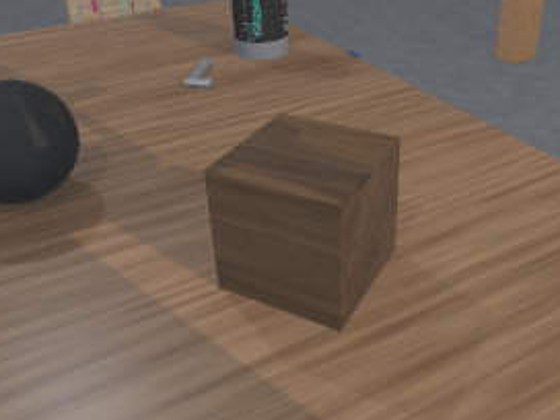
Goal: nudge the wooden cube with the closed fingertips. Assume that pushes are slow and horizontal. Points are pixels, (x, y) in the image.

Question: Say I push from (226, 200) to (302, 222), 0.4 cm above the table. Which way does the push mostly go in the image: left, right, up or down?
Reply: right

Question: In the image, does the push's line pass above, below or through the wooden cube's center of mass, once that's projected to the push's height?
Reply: Above it

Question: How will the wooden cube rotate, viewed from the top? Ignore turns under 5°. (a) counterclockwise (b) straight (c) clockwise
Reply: c
